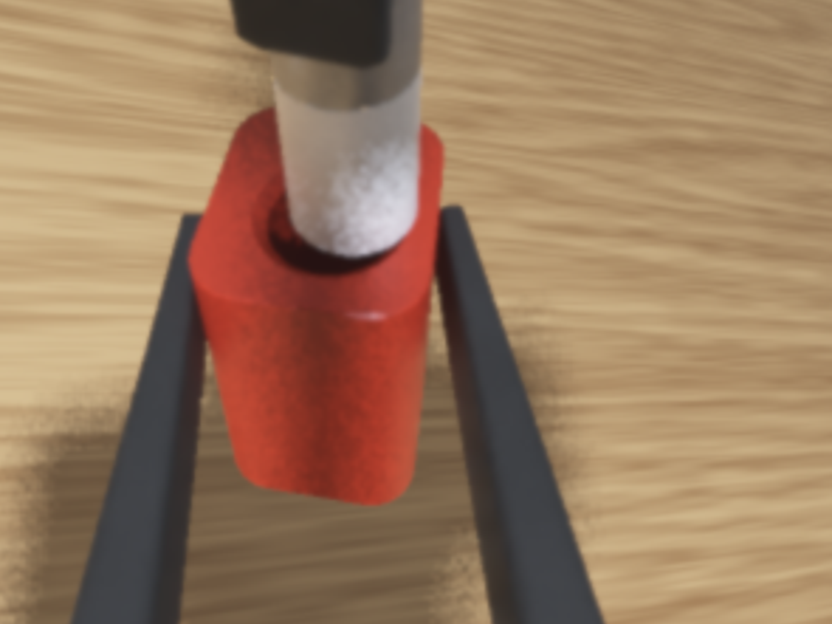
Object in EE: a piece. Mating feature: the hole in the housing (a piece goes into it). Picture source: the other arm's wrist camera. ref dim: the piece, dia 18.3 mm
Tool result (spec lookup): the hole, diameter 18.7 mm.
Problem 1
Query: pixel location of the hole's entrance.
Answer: (329, 214)
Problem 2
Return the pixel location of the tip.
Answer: (353, 205)
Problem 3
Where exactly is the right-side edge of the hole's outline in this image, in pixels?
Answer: (395, 212)
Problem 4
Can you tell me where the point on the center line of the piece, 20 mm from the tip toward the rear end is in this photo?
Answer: (348, 103)
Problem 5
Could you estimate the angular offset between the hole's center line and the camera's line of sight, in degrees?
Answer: 41 deg
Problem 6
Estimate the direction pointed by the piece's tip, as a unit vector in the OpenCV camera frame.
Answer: [0.07, 0.70, 0.71]
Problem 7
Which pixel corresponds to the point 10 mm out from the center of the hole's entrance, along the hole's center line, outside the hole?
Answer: (327, 165)
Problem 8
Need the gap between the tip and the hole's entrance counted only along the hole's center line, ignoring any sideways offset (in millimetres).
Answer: 0 mm
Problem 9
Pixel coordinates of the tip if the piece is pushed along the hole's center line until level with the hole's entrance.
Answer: (353, 207)
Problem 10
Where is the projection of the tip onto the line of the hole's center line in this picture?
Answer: (329, 212)
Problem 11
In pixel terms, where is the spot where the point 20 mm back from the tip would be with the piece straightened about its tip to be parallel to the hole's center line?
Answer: (351, 101)
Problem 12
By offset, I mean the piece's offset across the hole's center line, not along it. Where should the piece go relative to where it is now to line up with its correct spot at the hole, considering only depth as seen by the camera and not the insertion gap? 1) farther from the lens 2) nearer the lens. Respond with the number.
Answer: 2
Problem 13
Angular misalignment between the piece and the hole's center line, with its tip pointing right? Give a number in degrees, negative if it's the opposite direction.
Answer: 1
